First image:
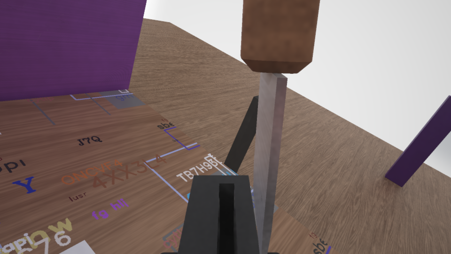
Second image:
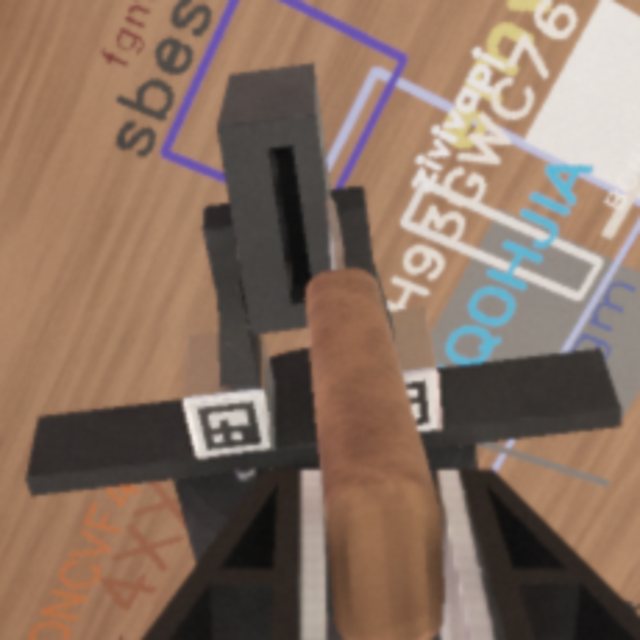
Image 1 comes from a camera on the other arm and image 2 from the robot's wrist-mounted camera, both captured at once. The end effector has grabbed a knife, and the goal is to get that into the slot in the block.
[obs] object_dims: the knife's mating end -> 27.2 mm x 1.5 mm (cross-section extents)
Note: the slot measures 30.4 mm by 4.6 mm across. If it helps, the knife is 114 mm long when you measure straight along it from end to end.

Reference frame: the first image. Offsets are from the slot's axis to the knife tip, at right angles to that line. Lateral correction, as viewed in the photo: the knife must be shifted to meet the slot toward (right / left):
Left
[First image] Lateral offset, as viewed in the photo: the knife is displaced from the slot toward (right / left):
Right
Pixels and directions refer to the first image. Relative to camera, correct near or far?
Far
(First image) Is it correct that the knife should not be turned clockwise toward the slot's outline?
Yes
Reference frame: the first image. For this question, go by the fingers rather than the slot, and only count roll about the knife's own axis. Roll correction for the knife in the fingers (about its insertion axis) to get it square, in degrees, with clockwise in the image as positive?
5.1°
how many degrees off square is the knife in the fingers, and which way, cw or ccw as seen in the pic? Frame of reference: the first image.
5.1° ccw
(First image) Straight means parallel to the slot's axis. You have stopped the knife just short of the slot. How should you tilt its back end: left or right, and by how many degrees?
Left, 1.8°
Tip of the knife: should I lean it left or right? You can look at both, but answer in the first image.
Right.
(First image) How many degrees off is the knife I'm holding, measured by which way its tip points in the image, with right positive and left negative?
-1.8°
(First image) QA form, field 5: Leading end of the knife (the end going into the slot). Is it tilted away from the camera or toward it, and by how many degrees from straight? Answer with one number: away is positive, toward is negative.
-4.0°
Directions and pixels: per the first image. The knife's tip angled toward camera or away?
toward
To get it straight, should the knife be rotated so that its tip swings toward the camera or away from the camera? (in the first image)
Away from the camera
